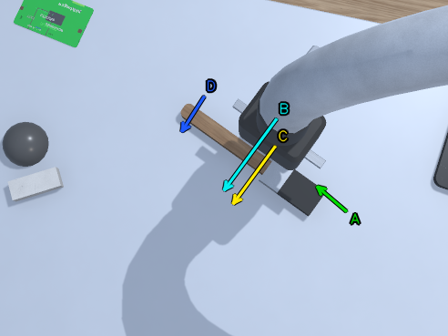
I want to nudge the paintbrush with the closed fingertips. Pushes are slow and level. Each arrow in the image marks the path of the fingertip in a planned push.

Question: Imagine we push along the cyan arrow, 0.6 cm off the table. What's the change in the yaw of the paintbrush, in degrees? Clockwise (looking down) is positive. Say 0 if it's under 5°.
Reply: -37
